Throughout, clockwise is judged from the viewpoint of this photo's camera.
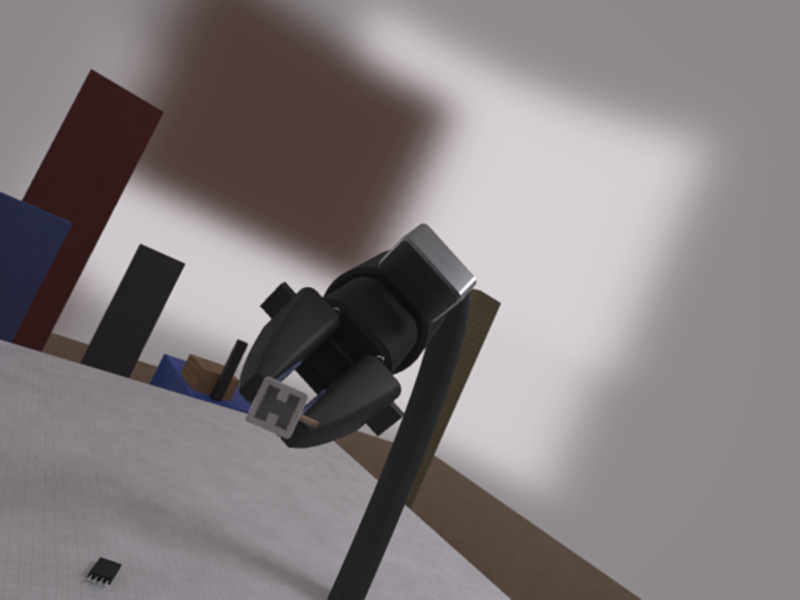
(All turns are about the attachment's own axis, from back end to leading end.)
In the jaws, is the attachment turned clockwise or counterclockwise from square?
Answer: counterclockwise
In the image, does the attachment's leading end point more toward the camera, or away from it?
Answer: toward
